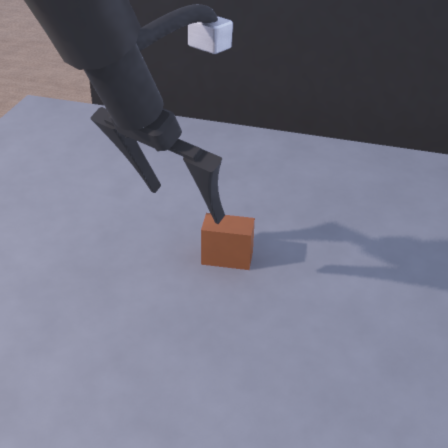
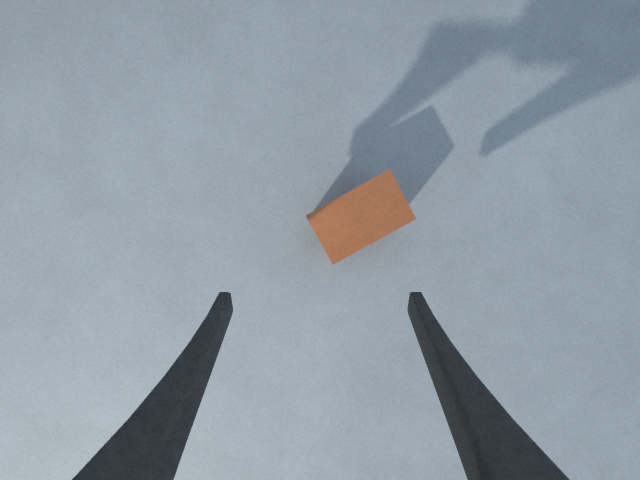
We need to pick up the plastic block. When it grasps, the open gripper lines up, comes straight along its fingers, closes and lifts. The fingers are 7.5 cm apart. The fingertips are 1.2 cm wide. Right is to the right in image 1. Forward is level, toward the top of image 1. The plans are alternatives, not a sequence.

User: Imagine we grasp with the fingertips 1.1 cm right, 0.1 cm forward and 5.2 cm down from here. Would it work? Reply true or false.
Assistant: false

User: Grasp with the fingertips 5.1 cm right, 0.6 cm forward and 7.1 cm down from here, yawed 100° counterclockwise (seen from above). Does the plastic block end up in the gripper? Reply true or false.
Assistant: true

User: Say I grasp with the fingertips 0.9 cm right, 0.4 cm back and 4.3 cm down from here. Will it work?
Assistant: No.

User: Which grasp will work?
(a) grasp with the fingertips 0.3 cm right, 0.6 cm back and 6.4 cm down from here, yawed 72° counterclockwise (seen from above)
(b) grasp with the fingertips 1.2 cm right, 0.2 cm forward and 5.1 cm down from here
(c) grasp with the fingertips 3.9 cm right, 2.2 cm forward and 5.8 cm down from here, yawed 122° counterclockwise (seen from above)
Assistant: (c)

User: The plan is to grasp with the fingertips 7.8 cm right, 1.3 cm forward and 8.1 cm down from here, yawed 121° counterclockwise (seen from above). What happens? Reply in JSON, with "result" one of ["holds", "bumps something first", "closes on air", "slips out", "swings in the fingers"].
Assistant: {"result": "bumps something first"}
